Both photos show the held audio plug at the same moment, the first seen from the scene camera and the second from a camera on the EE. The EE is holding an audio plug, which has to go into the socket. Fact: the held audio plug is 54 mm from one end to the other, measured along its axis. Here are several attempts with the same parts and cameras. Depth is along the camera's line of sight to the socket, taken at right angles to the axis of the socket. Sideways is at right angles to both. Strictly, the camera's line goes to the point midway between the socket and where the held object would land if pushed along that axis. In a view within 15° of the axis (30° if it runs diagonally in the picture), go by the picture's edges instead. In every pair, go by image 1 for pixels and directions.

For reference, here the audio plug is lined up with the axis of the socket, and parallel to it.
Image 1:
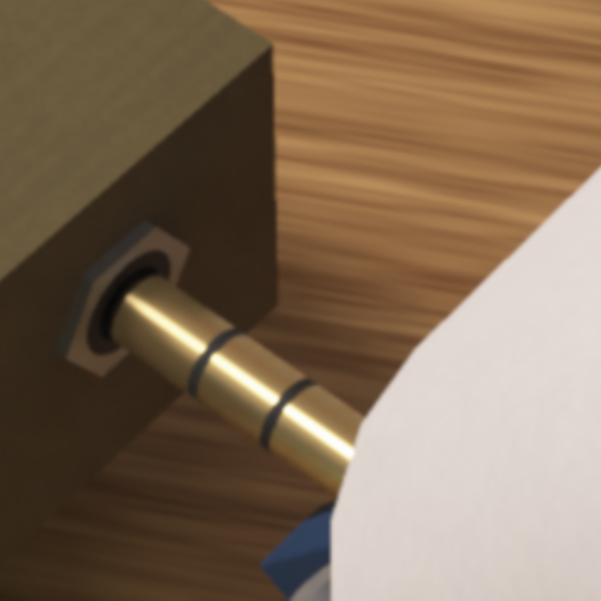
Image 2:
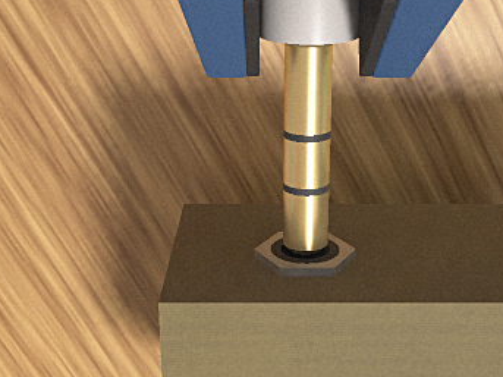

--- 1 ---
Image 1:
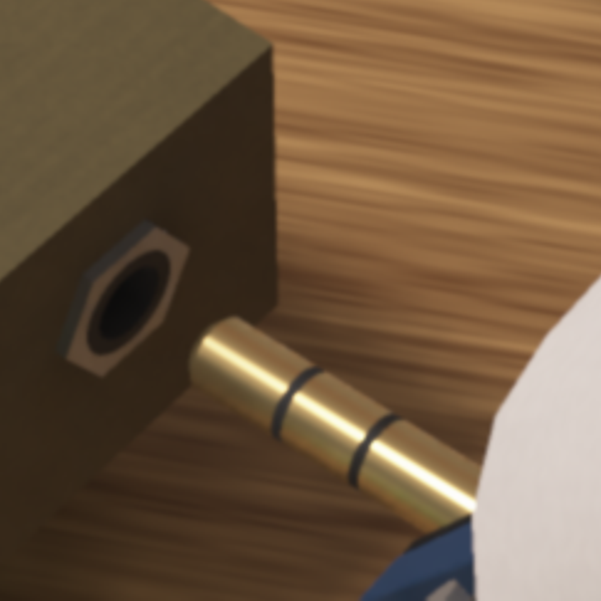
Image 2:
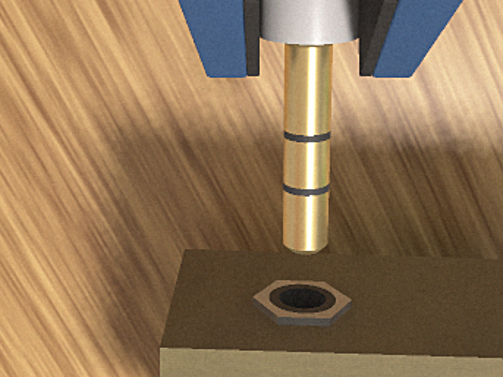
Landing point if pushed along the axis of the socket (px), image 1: (128, 292)

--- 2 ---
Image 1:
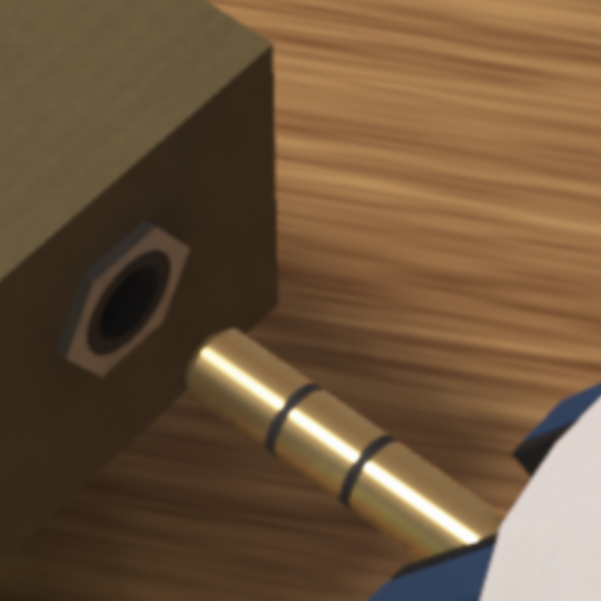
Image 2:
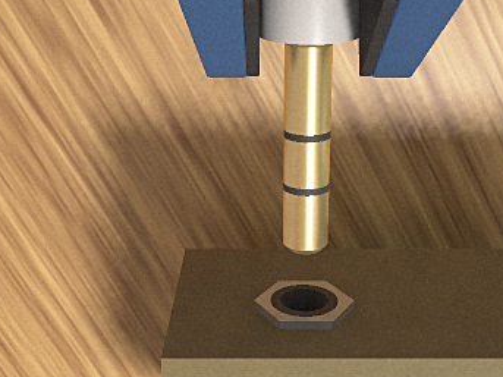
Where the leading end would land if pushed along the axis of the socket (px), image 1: (128, 303)
